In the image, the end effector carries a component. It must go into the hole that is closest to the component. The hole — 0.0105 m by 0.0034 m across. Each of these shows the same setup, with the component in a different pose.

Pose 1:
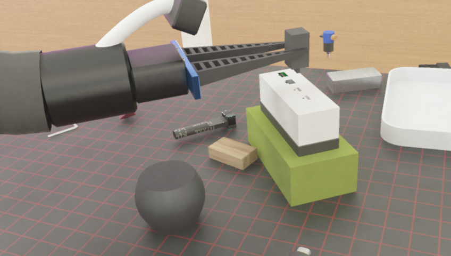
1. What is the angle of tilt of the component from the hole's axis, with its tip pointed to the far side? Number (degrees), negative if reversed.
2

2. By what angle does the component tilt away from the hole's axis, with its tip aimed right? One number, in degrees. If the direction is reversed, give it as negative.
-1
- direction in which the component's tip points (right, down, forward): [0.07, 0.87, 0.49]
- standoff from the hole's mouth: 19 mm

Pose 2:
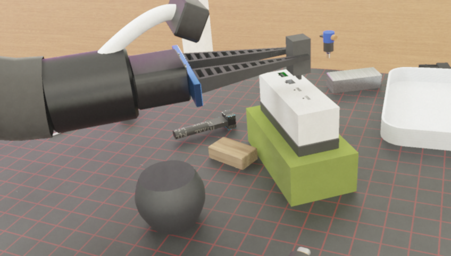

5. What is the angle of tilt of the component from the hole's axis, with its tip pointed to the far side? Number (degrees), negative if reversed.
0

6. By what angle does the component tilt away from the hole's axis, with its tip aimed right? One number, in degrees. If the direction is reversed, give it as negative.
0
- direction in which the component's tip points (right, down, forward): [0.08, 0.88, 0.47]
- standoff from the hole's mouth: 13 mm

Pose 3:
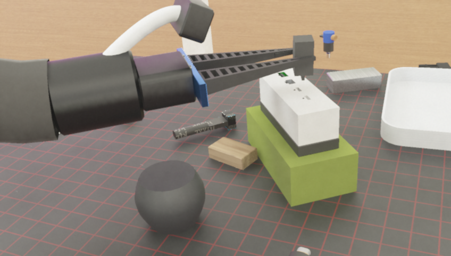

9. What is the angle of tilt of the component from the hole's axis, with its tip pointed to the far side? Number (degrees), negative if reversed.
2

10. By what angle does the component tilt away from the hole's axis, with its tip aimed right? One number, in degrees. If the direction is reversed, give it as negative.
-2
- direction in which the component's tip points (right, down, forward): [0.06, 0.86, 0.50]
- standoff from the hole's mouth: 12 mm

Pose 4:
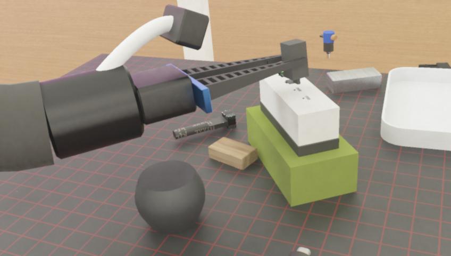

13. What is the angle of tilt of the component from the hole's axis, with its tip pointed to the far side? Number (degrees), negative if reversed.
-5

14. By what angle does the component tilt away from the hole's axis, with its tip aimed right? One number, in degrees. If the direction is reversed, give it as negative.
5
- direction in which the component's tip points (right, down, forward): [0.15, 0.92, 0.37]
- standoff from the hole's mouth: 8 mm
